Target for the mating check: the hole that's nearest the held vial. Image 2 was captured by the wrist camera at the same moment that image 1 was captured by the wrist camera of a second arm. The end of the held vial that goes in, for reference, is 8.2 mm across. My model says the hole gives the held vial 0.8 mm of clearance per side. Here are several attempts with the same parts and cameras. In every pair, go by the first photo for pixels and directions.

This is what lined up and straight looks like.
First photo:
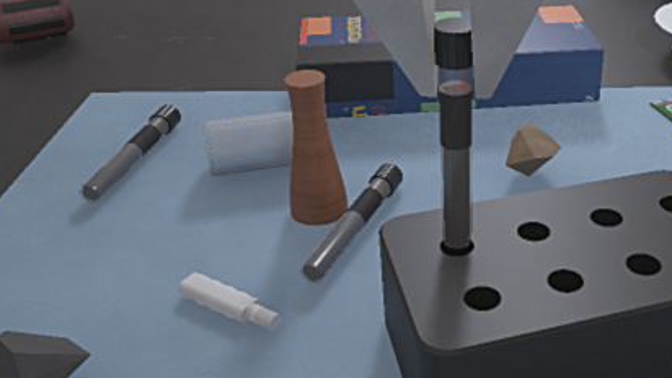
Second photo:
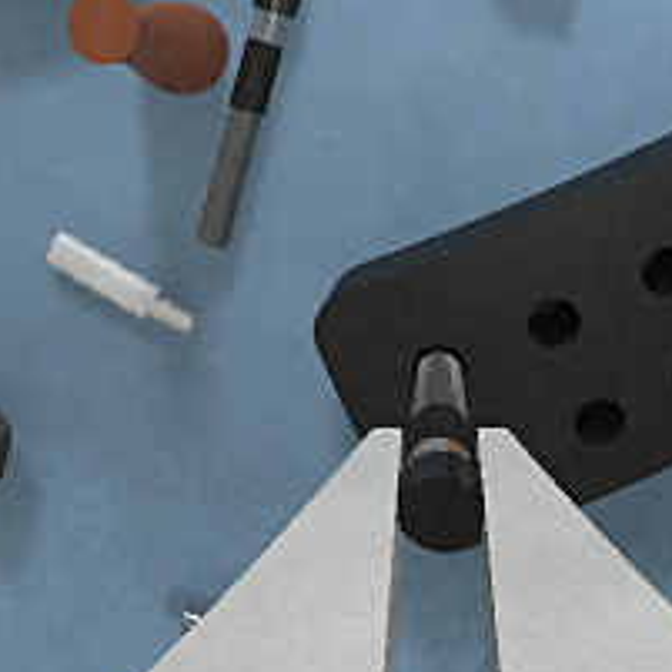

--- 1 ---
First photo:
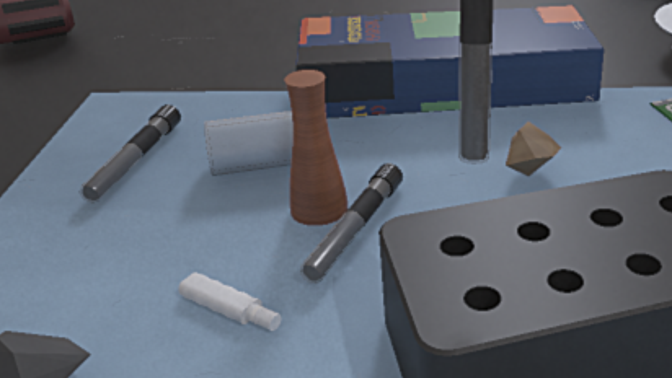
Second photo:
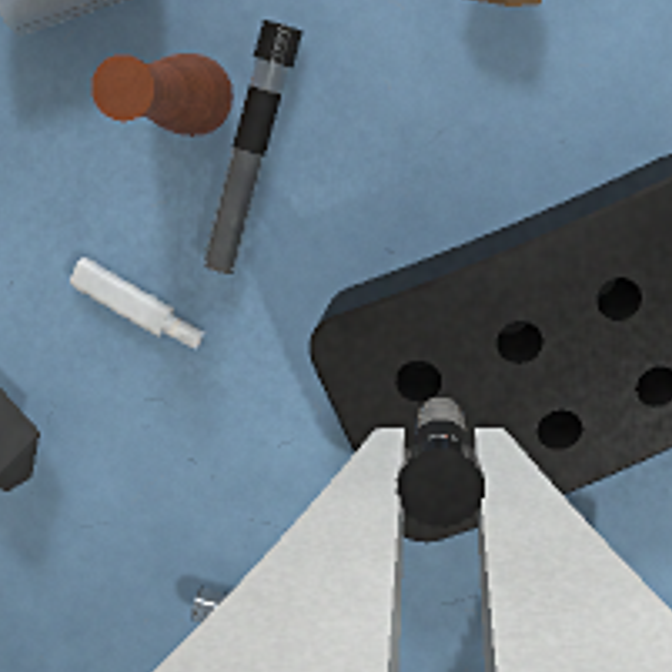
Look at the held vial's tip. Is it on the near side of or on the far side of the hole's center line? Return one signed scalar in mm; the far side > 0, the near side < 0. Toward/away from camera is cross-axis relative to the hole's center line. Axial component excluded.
1
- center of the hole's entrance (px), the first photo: (457, 246)
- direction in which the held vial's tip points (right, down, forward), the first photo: [-0.02, 0.95, 0.31]
